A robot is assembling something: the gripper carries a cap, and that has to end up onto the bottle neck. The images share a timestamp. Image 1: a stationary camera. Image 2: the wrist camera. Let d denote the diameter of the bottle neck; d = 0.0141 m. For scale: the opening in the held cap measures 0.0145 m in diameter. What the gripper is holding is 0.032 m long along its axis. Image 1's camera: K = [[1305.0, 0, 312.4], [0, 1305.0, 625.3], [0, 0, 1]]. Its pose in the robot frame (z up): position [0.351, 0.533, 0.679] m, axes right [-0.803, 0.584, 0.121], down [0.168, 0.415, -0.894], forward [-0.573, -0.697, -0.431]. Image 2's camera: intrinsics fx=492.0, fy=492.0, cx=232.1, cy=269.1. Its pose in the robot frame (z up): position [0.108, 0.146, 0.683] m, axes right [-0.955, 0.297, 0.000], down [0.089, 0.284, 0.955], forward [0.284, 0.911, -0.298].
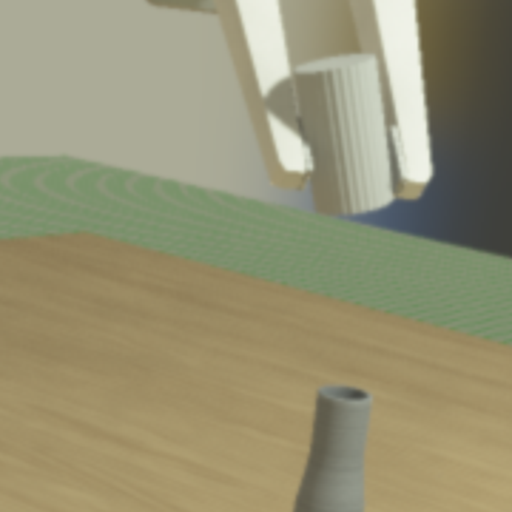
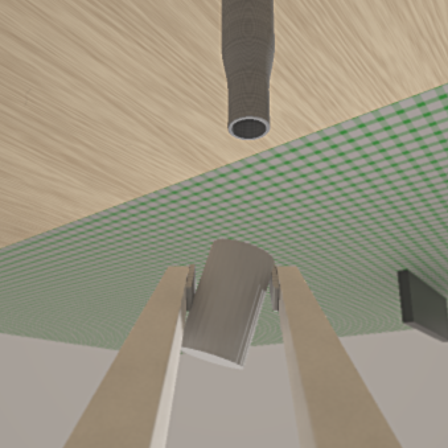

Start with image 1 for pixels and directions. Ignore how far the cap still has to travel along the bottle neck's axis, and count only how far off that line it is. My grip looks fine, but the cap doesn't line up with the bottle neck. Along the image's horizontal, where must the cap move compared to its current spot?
To the right of it.

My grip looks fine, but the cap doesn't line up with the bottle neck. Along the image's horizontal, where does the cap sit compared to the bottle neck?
To the left of it.

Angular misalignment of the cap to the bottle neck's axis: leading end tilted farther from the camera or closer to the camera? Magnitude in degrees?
6.3° farther

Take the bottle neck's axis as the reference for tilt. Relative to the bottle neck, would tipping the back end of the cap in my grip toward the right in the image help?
Yes

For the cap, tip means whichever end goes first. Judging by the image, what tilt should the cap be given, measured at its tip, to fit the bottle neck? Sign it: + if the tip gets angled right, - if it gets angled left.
-15.8°

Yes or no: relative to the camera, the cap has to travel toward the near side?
Yes

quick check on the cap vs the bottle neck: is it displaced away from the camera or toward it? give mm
away from the camera, 3.9 mm
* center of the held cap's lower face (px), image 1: (354, 204)
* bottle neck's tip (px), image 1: (345, 392)
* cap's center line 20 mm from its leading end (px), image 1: (341, 117)
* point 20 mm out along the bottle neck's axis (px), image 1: (355, 314)
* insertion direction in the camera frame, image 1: [-0.12, 0.89, 0.43]
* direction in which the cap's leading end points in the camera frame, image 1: [0.16, 0.85, 0.51]
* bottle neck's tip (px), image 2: (248, 129)
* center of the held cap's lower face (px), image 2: (243, 253)
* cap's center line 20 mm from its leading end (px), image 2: (223, 317)
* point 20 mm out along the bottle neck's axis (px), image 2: (249, 183)
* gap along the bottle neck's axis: 45.3 mm
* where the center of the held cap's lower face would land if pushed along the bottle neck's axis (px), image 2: (242, 120)
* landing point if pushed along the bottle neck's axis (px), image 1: (330, 386)

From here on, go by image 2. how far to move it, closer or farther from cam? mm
farther, 5.1 mm

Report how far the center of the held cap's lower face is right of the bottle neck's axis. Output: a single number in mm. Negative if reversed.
-2.1

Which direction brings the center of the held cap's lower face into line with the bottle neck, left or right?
right
